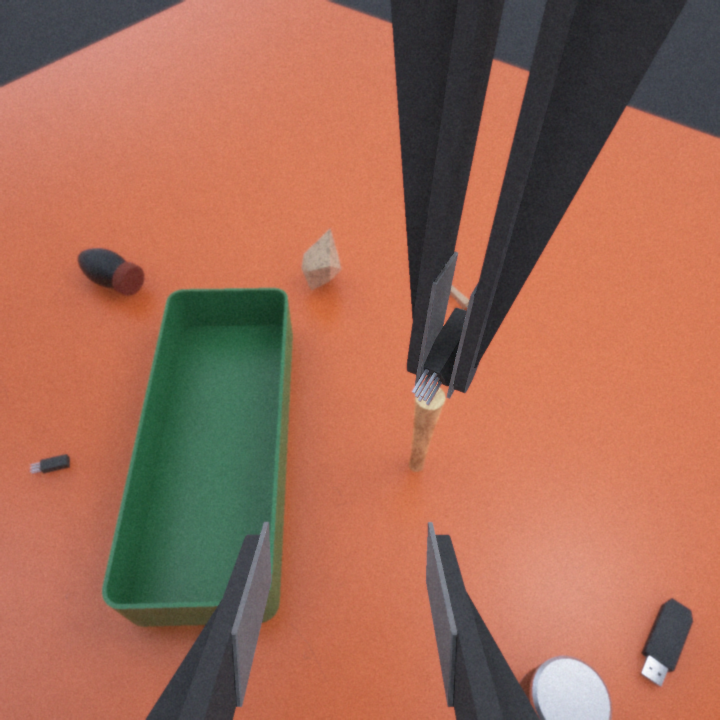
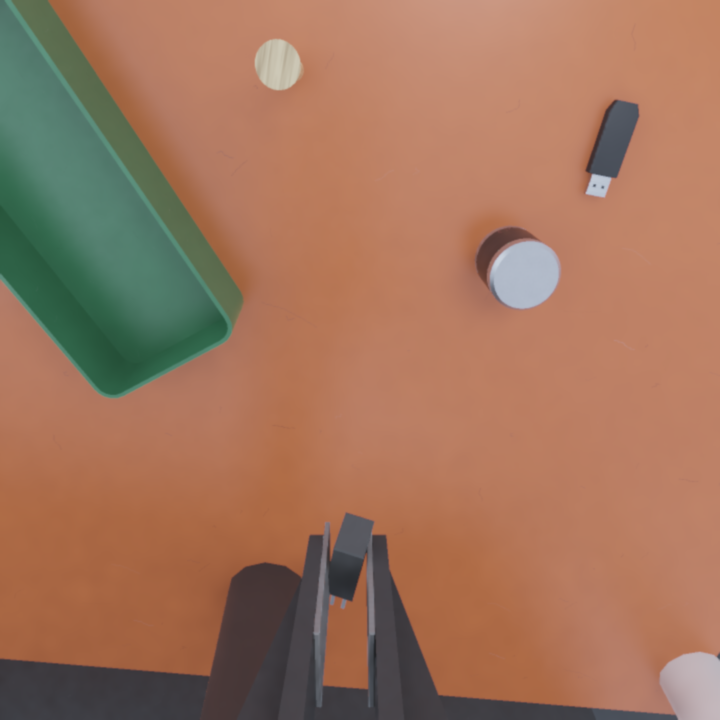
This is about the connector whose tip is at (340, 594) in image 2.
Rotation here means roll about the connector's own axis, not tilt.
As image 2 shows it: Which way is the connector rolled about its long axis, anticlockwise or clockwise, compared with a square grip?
clockwise

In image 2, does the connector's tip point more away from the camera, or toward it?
away

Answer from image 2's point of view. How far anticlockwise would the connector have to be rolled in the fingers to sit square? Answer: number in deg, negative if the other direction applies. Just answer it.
15

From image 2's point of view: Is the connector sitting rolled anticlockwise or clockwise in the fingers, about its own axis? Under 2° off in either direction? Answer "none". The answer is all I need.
clockwise

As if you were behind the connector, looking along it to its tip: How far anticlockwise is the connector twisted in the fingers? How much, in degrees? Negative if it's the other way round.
-15
